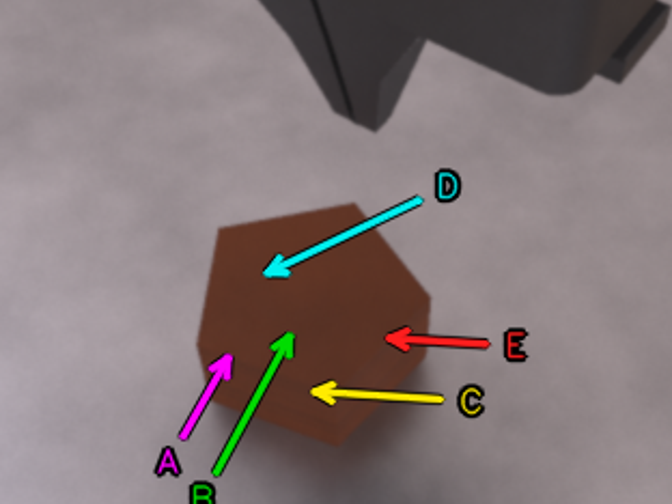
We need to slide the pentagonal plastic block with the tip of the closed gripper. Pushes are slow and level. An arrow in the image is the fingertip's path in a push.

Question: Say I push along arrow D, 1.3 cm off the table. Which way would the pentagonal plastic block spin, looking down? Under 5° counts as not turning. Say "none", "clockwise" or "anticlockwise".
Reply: anticlockwise

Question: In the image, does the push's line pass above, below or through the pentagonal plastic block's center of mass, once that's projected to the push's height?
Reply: Above it

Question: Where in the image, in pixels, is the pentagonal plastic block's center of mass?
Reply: [309, 320]

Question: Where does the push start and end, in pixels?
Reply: From [418, 200] to [267, 272]
